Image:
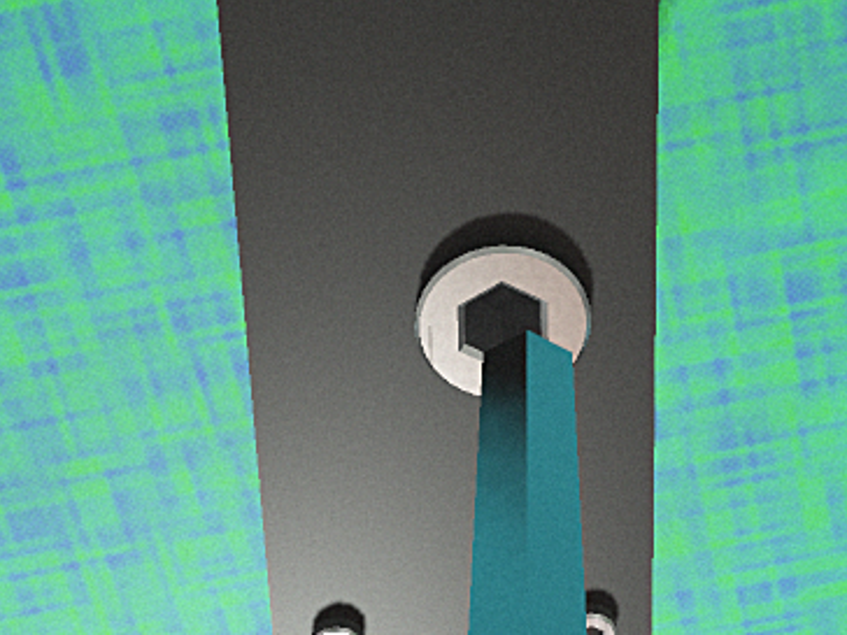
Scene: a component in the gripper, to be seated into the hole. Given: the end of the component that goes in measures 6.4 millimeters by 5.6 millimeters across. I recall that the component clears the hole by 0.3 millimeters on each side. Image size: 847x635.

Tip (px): (527,371)
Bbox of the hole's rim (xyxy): [463, 289, 542, 363]
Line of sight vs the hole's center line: 33 degrees
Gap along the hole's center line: 2.11 cm
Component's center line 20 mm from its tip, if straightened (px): (548,609)
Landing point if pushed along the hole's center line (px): (513,207)
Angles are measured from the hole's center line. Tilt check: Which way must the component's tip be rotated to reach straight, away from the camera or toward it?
The tip must be rotated 2° toward the camera.
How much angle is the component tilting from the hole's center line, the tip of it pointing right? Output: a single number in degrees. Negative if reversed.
3
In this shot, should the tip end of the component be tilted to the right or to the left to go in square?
It should be tilted to the left.
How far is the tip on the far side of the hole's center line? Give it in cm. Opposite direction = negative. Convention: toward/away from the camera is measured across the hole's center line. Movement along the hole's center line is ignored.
-1.04
